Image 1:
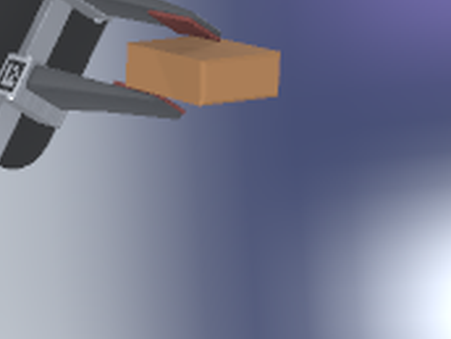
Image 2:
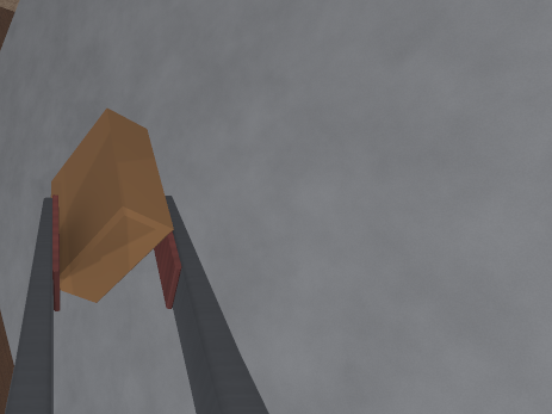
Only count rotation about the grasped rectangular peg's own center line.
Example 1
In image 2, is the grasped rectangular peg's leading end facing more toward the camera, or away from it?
Away
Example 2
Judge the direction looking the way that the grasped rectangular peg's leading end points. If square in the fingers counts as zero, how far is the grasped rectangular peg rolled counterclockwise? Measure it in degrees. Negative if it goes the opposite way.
-31.4
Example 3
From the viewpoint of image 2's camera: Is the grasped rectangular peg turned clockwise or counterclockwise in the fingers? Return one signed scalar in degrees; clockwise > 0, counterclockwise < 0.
31.4
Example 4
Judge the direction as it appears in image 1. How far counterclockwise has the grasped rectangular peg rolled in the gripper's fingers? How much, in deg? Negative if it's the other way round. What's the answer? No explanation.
31.4
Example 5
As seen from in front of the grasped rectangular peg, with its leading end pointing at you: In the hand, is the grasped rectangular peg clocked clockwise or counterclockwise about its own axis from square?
Counterclockwise
